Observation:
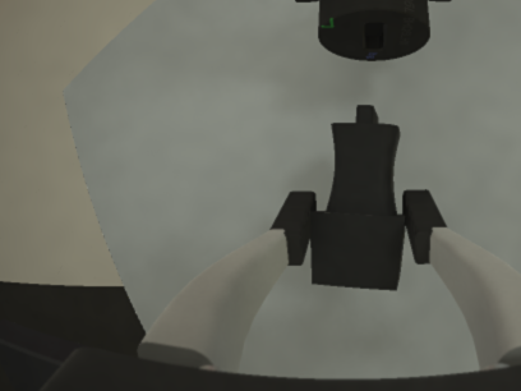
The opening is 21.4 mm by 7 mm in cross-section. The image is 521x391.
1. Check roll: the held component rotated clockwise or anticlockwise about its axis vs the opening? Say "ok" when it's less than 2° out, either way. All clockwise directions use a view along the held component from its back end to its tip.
Anticlockwise

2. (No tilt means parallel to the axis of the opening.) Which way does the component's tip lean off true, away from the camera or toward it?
Toward

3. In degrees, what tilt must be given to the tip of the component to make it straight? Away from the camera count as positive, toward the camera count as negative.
+4.4°

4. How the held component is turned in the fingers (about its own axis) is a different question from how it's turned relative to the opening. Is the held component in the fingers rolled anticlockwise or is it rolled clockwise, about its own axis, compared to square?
Anticlockwise

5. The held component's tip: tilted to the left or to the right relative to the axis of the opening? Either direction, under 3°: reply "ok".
Right
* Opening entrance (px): (374, 38)
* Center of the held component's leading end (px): (368, 111)
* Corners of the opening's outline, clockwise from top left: (364, 23), (385, 23), (382, 51), (364, 51)
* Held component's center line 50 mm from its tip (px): (360, 261)
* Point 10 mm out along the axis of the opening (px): (374, 63)
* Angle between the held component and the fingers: 70.0°
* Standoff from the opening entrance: 27.4 mm
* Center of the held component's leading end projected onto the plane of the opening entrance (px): (367, 38)
